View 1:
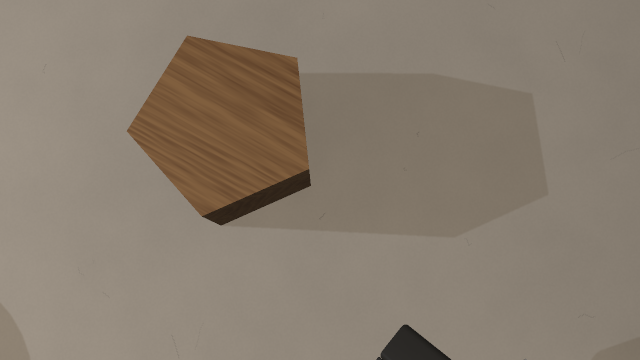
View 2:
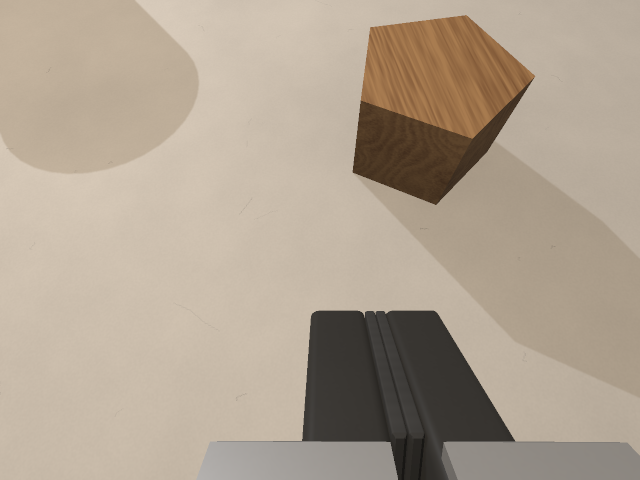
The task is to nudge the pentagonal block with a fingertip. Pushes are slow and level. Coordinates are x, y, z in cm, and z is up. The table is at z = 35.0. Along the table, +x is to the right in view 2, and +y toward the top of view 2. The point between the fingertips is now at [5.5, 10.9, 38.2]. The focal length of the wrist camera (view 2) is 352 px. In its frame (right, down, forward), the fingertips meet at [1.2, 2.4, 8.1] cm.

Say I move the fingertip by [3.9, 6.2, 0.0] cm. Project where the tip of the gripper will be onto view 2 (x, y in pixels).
[487, 133]

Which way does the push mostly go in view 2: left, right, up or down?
up

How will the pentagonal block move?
It slides, and turns counterclockwise by about 15° (seen from above).
